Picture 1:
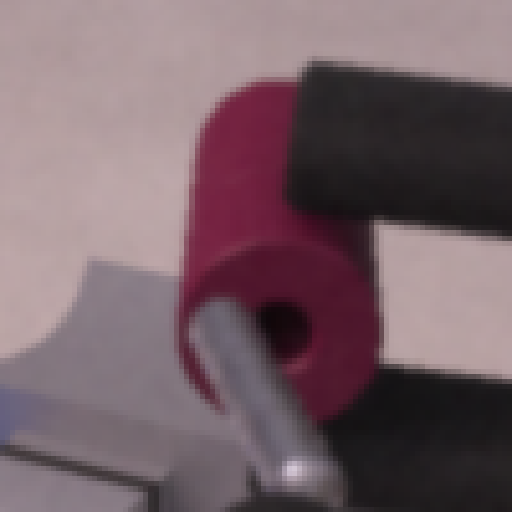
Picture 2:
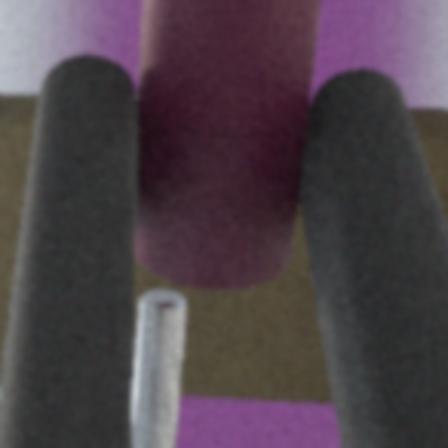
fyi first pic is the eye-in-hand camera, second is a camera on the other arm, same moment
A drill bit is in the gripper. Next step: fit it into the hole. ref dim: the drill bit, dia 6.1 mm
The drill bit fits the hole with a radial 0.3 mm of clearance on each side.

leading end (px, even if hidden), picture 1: [220, 327]
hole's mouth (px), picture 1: [279, 336]
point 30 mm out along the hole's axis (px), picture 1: [278, 470]
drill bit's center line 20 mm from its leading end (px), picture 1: [268, 416]
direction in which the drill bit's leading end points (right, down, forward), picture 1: [-0.23, -0.47, 0.85]
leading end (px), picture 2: [163, 296]
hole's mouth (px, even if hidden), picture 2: [210, 247]
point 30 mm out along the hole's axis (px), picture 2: [193, 441]
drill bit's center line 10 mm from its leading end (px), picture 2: [158, 367]
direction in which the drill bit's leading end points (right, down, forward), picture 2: [0.07, -0.97, -0.21]
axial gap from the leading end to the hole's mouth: 11.3 mm
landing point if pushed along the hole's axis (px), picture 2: [169, 221]
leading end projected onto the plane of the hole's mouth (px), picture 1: [223, 282]
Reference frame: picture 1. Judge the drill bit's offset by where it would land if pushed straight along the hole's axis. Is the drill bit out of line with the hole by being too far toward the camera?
Yes
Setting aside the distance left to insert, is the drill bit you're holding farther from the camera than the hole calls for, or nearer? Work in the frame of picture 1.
Nearer
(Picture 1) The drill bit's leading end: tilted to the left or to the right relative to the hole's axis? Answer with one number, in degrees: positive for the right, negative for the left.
-13
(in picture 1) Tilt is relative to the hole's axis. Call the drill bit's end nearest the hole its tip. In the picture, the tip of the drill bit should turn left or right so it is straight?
right
